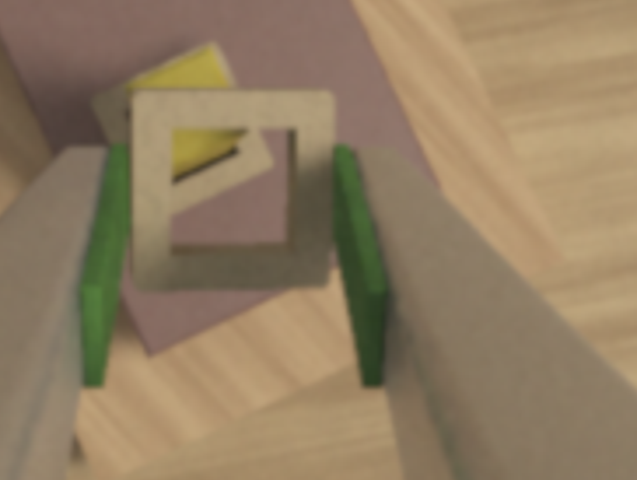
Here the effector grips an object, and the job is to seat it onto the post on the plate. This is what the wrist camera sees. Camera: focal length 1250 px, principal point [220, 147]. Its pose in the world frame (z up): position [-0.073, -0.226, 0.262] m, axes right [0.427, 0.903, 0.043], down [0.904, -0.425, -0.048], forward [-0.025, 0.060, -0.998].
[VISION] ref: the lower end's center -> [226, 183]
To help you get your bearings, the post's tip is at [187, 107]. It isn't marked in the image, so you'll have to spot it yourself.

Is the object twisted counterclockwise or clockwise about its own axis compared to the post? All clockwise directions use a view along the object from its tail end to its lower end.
Clockwise
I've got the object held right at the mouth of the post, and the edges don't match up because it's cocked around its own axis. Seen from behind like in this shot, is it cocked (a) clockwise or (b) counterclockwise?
a
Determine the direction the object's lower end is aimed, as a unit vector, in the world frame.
[-0.18, 0.00, -0.98]
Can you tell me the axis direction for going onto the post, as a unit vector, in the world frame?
[0.00, 0.00, -1.00]
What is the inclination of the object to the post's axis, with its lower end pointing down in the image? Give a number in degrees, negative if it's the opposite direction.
-10
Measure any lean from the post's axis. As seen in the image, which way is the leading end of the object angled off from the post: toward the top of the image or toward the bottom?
top
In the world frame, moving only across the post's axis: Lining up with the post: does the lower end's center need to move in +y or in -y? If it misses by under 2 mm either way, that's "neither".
neither
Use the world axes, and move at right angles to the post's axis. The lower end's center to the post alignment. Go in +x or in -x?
-x
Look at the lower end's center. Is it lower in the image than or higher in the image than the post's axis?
Lower
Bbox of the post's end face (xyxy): [132, 53, 242, 162]
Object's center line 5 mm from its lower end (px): [231, 189]
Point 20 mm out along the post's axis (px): [190, 94]
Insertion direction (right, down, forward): [-0.04, 0.05, 1.00]
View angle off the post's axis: 5°
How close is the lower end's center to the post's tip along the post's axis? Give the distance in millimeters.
Hard to tell when looking along the axis: probably 0 to 15 mm. A side view would settle it.
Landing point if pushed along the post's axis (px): [224, 184]
